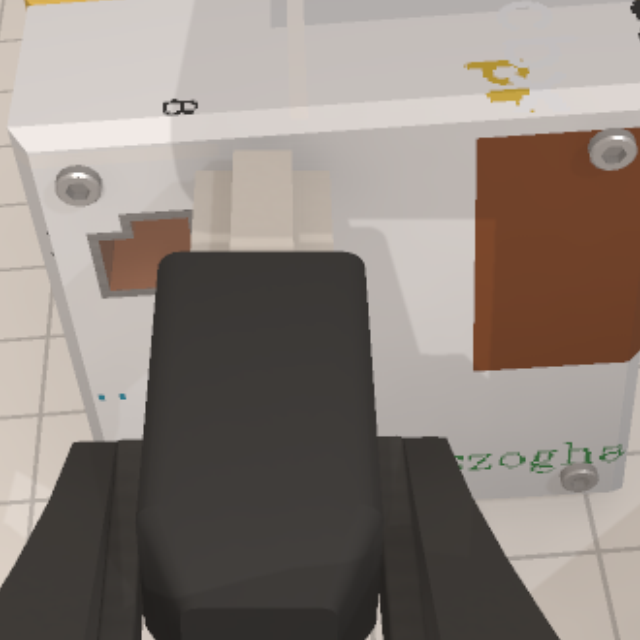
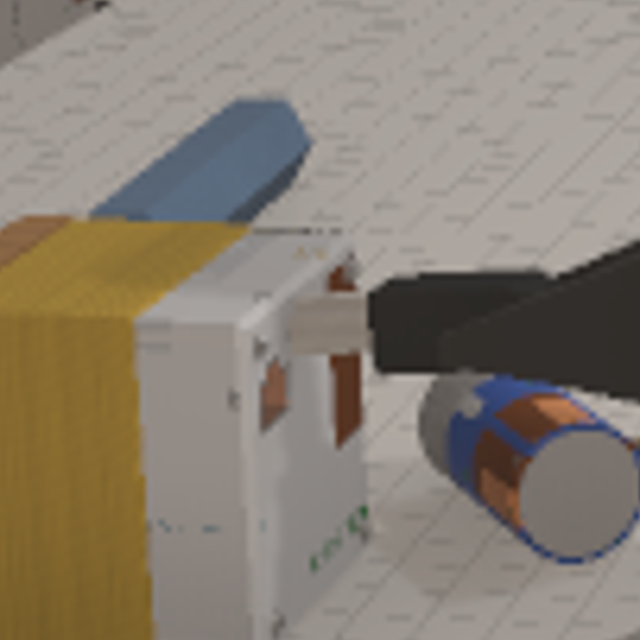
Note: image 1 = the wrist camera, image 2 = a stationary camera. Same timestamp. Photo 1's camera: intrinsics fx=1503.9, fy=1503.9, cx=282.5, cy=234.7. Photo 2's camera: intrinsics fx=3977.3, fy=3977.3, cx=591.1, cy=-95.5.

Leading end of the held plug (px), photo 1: (262,198)
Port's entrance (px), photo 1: (167,261)
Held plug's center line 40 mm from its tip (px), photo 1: (260,568)
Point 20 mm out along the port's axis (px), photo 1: (157,433)
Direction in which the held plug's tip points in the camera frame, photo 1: [-0.01, -0.64, 0.77]
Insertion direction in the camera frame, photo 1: [-0.02, -0.71, 0.71]
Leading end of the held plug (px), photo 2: (301,329)
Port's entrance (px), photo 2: (274,397)
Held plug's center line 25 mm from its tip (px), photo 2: (440,322)
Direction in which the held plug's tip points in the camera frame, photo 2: [-0.96, 0.08, 0.28]
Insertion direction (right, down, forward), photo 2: [-0.96, -0.01, 0.27]
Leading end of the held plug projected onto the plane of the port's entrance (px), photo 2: (290,329)
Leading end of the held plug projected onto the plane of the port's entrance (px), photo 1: (262,184)

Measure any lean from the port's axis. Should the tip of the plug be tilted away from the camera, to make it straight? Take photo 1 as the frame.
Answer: No

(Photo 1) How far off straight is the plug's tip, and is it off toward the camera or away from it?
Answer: 5°, away from the camera

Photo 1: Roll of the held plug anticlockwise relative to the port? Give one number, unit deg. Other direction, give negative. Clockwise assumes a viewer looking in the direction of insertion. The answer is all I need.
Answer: -5

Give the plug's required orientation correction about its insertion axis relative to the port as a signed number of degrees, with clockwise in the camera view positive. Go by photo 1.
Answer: -5°

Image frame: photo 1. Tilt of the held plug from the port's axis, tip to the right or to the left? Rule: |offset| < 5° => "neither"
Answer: neither

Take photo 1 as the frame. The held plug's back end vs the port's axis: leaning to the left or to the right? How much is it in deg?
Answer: Left, 1°

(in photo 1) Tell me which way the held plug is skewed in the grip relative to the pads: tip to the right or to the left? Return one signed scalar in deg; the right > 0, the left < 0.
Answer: 1

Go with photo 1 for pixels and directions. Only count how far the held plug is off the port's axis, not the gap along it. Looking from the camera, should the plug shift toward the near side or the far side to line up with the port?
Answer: Far side

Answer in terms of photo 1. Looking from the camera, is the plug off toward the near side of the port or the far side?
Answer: Near side

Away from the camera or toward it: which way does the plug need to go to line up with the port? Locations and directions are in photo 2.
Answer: toward

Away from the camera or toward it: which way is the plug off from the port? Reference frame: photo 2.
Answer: away
